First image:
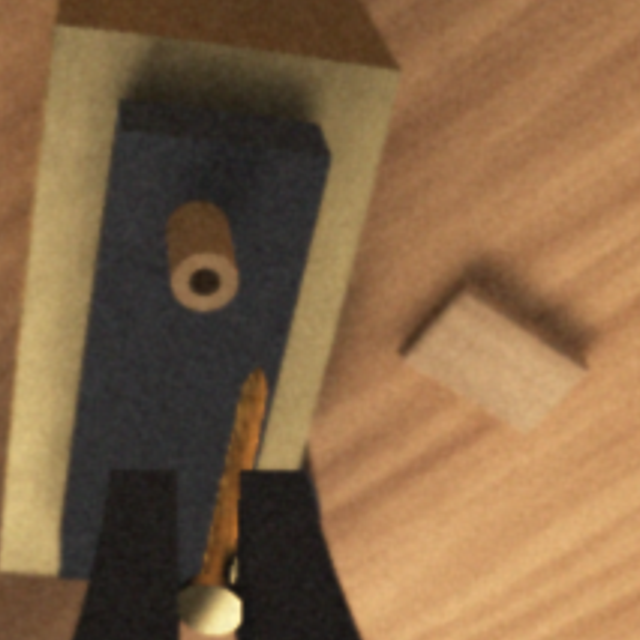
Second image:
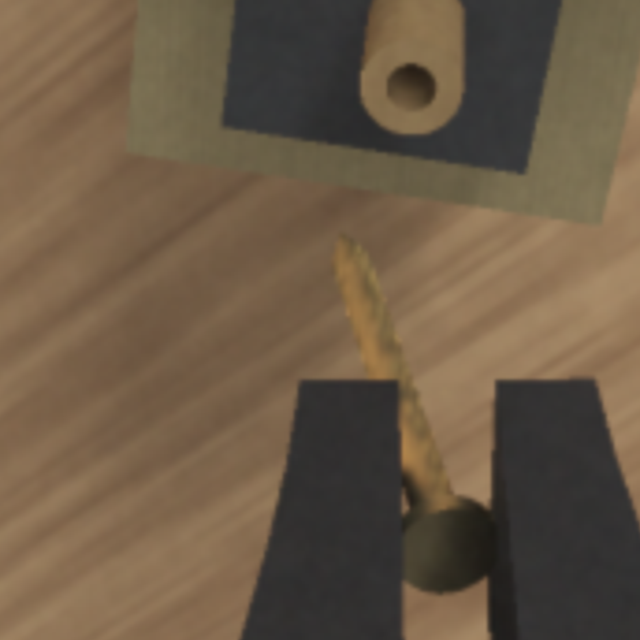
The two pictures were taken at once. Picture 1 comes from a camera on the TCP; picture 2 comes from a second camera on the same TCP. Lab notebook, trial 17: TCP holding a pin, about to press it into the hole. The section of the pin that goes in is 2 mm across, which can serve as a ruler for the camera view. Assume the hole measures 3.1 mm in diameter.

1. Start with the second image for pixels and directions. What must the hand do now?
Tilt the pin's tail end 12° left, pivoting on its tip. Shift the pin 3.1 mm right and 1.7 mm to the near side. Then guide it straight in.
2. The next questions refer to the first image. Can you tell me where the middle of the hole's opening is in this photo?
(204, 282)
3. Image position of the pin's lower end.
(258, 368)
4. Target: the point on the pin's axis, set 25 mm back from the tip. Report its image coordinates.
(216, 574)
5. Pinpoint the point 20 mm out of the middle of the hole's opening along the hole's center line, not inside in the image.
(222, 409)
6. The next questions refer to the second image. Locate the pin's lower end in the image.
(342, 235)
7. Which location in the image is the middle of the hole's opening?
(411, 87)
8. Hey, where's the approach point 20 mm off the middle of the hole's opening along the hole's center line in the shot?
(400, 246)
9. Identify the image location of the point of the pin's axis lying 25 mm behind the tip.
(433, 505)
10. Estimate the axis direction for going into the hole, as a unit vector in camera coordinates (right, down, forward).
[0.03, -0.56, 0.83]
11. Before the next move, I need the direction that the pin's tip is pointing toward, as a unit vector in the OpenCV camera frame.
[-0.19, -0.55, 0.81]
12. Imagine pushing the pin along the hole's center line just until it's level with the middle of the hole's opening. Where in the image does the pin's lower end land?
(357, 107)
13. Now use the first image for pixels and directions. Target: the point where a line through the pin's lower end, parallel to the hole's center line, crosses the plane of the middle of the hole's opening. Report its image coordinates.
(240, 268)
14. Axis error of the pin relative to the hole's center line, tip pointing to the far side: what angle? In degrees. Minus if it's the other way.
2
